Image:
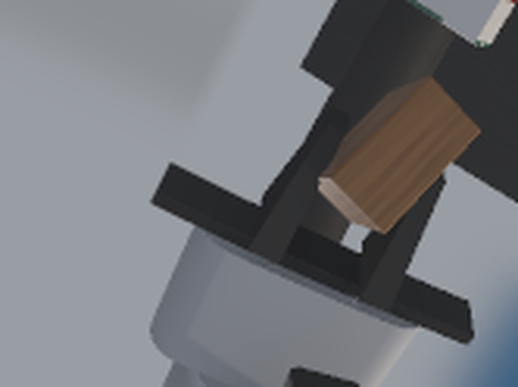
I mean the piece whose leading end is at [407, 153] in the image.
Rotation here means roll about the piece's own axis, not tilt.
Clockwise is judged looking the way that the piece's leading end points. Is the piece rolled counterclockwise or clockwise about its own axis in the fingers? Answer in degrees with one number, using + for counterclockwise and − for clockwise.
+19
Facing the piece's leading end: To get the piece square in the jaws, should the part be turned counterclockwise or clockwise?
counterclockwise
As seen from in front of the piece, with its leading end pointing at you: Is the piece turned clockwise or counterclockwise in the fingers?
clockwise
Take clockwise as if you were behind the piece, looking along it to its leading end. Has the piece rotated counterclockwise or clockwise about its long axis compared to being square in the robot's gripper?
counterclockwise
